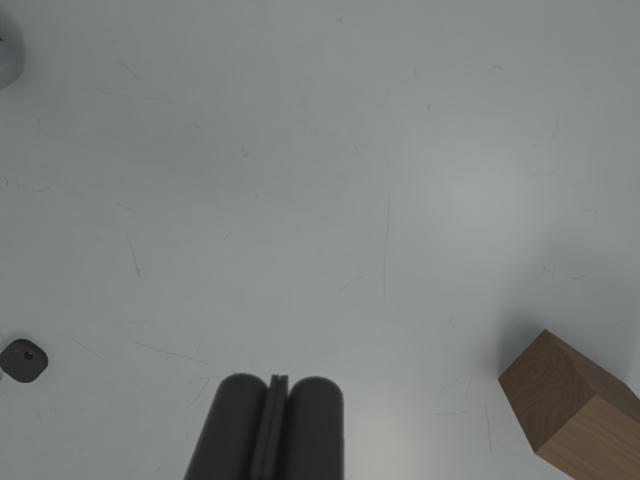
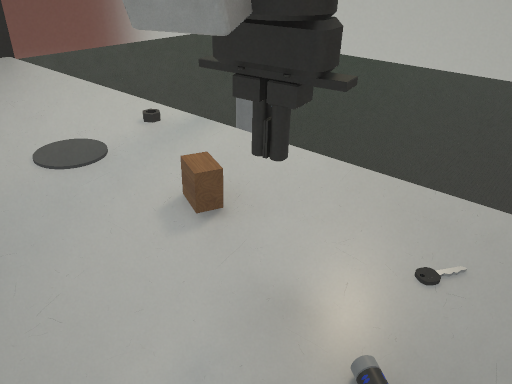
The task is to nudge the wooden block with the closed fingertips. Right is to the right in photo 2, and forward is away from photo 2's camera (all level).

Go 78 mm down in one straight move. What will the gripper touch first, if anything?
Nothing
